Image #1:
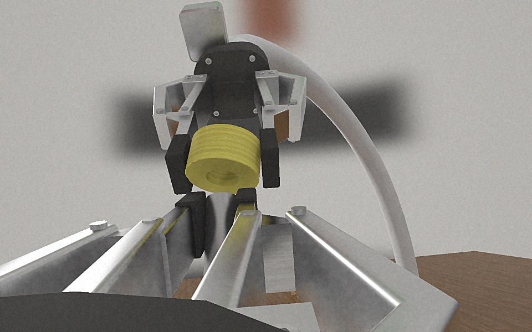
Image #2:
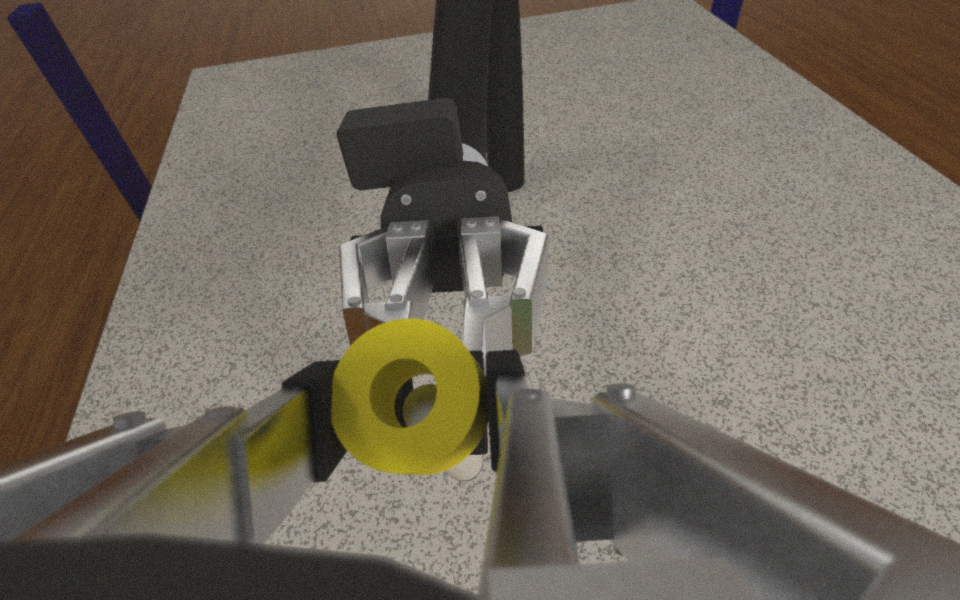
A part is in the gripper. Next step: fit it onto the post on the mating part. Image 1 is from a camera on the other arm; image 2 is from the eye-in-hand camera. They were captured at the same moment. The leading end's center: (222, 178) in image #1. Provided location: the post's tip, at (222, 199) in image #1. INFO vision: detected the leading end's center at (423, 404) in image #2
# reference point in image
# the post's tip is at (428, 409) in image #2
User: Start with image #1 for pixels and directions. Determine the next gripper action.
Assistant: Tilt the part's back end 7 degrees to the left, pivoting on its leading end. Shift the part 1 mm nearer to the camera. Then guide it straight on.
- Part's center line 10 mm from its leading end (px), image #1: (225, 160)
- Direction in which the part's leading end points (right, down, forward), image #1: [-0.05, 0.85, -0.53]
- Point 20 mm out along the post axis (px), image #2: (418, 395)
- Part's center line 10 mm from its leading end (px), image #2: (413, 398)
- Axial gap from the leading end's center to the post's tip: 11 mm
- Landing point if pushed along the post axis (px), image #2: (428, 411)
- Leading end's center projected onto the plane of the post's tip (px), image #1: (222, 199)
